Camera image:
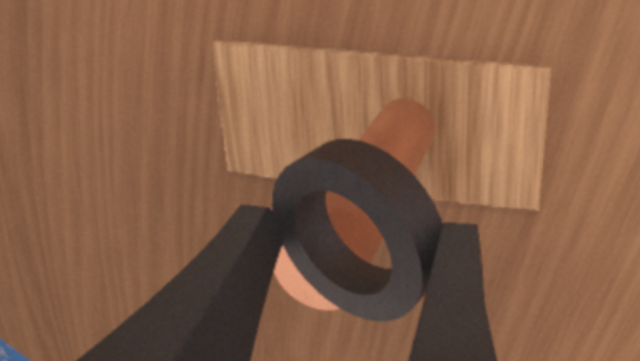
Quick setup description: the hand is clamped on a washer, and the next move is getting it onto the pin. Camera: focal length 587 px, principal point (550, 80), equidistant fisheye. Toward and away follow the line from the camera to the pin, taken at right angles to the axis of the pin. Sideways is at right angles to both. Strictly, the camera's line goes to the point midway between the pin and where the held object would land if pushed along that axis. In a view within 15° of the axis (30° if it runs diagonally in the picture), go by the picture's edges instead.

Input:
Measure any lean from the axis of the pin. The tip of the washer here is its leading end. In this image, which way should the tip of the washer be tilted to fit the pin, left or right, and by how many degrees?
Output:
Left, 15 degrees

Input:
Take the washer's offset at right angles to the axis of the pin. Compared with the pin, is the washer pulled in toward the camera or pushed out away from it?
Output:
Pulled in

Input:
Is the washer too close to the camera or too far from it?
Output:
Too close

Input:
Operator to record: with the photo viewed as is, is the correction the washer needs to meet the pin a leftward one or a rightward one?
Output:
Leftward
